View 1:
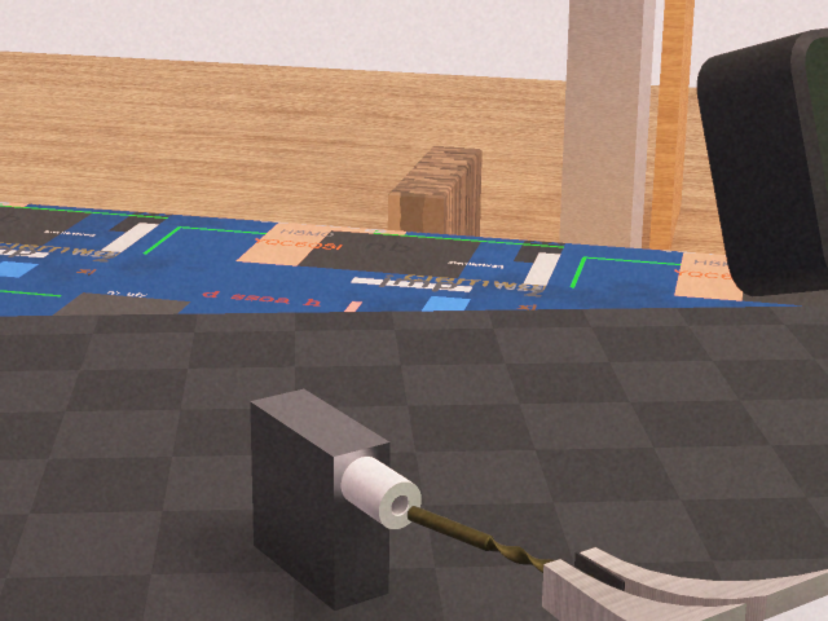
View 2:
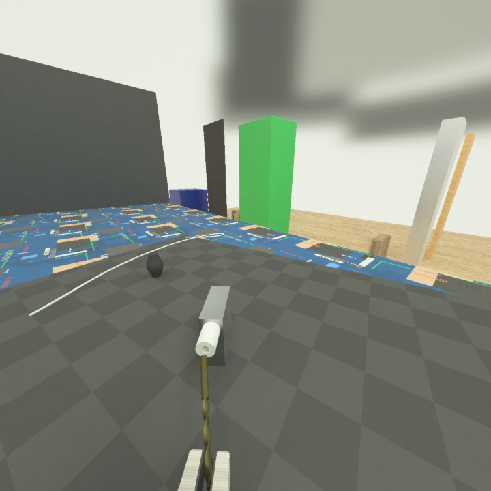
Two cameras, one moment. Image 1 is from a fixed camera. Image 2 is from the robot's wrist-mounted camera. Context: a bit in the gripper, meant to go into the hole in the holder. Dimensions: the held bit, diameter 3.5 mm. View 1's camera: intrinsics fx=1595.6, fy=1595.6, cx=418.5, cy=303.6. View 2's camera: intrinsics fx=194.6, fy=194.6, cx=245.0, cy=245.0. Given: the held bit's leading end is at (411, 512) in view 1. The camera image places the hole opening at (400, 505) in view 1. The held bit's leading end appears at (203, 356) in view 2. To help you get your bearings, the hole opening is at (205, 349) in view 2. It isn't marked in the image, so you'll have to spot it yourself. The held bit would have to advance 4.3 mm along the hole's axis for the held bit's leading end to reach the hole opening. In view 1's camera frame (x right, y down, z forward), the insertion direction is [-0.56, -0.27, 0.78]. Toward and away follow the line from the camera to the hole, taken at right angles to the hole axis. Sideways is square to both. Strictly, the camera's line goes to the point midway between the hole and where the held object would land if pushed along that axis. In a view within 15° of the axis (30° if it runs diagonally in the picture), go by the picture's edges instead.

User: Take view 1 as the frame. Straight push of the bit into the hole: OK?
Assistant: No. Tilt the bit's tail end 10° down in the image and 13° towards the camera, pivoting on its leading end. Then slide it straight in.
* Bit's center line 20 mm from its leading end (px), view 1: (482, 541)
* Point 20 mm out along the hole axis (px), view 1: (452, 540)
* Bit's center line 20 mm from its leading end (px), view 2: (205, 394)
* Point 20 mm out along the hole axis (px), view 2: (195, 385)
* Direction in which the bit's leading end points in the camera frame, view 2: [-0.24, -0.33, 0.91]
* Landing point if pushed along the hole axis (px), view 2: (205, 349)
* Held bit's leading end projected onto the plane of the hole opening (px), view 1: (400, 505)
